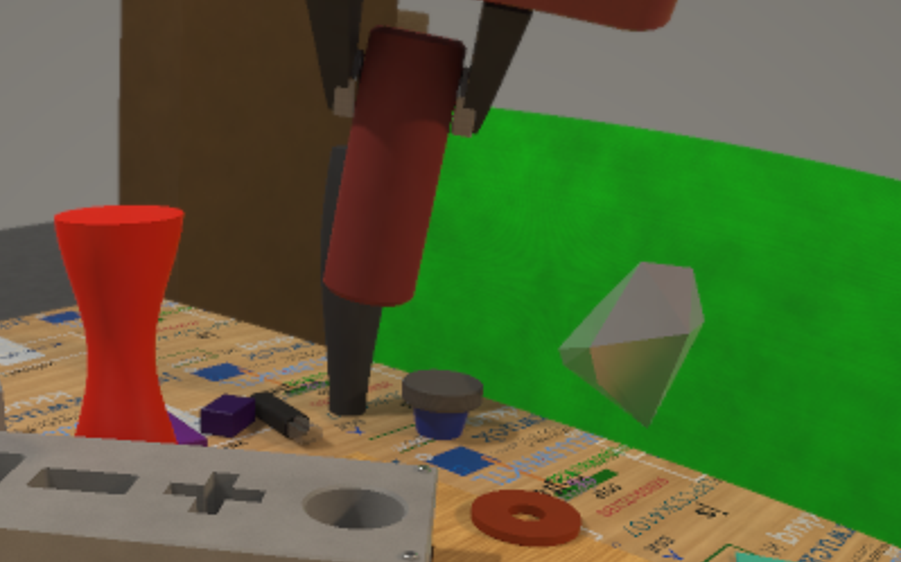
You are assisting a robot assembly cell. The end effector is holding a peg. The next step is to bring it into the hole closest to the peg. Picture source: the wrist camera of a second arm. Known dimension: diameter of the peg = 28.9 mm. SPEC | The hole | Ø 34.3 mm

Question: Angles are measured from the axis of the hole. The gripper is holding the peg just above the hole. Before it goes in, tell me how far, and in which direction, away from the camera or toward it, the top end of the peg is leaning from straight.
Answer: 3 degrees, toward the camera
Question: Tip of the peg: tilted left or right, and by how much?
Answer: Left by 7°
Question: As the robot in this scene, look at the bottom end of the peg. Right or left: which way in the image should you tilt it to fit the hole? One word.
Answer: right
